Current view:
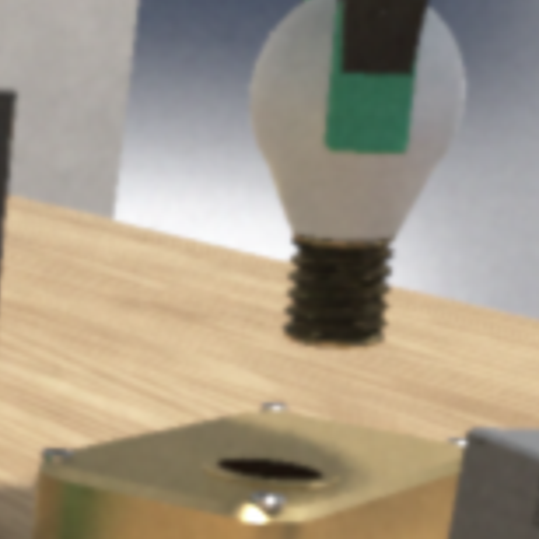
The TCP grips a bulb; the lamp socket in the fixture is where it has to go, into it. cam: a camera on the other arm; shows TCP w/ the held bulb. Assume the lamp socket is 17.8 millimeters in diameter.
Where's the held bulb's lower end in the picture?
[333, 338]
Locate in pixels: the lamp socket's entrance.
[269, 469]
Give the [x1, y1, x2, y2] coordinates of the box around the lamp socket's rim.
[216, 457, 323, 481]
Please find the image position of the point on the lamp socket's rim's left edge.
[216, 462]
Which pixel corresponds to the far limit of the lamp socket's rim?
[271, 459]
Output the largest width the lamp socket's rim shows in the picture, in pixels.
107
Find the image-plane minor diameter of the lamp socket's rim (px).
20
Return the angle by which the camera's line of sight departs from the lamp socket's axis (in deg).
79
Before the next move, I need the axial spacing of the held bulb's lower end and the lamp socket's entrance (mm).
22.0
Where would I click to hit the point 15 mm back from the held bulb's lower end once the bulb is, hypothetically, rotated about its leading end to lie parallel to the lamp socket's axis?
[347, 243]
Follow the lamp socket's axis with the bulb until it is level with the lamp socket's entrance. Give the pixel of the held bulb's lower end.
[313, 473]
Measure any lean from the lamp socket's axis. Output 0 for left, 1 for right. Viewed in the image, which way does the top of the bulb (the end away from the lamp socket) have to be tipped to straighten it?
1
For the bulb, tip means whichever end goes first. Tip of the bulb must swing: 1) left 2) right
1
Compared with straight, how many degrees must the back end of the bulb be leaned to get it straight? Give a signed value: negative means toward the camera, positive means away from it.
+5°
